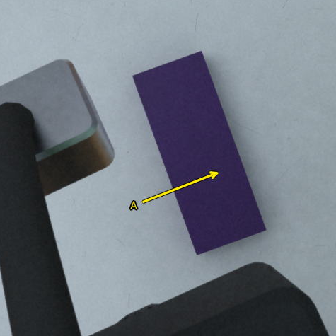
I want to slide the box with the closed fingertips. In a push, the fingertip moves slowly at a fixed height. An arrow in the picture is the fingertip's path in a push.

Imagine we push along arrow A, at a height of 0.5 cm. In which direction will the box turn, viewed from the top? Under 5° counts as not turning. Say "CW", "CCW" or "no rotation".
CCW
